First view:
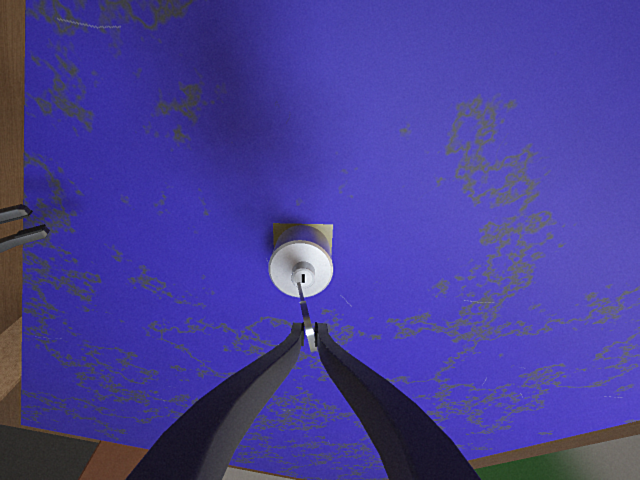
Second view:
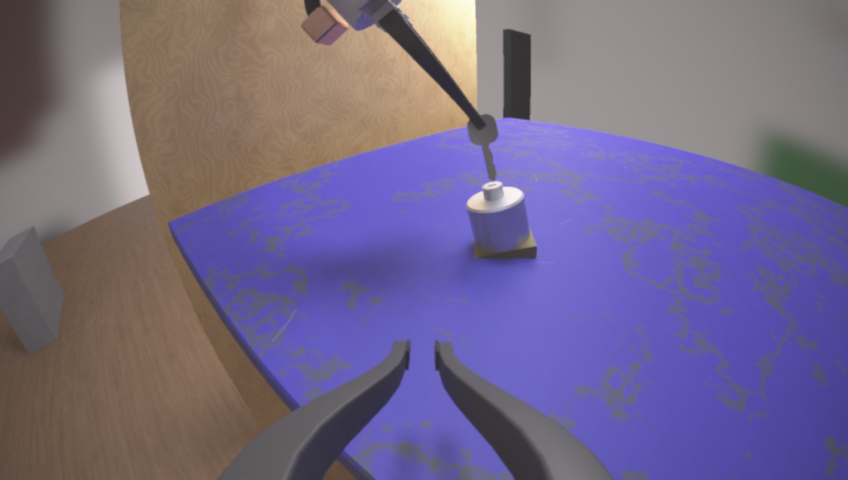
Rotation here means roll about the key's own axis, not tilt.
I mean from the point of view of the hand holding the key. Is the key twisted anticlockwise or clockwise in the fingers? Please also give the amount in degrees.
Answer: 11° anticlockwise

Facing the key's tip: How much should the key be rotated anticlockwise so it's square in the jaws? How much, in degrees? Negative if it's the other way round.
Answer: 11

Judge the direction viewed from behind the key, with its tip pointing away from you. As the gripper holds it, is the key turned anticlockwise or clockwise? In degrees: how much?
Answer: 11° anticlockwise
